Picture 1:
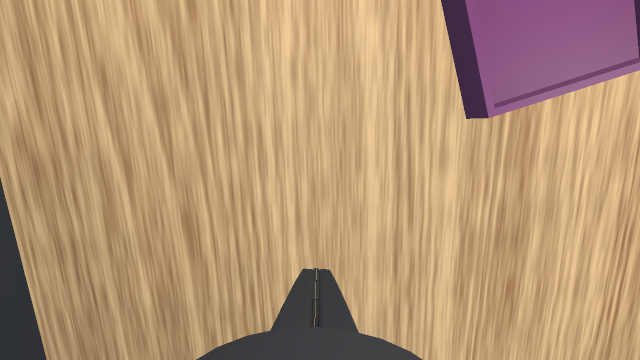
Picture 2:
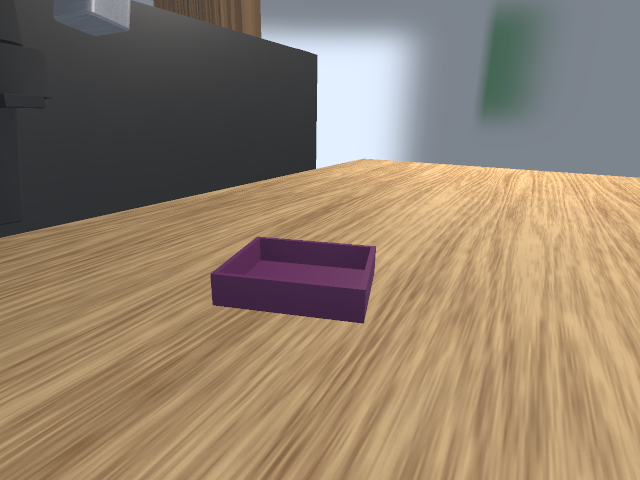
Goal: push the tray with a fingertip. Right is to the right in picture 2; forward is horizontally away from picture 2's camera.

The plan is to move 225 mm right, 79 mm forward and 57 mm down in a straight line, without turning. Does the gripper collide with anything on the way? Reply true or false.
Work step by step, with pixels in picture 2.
Path of the gripper's tip: (6, 222) to (363, 267)
Height above the table: 62 mm to 5 mm
After 226 mm, a finger hits the tray at (339, 244).
Answer: true
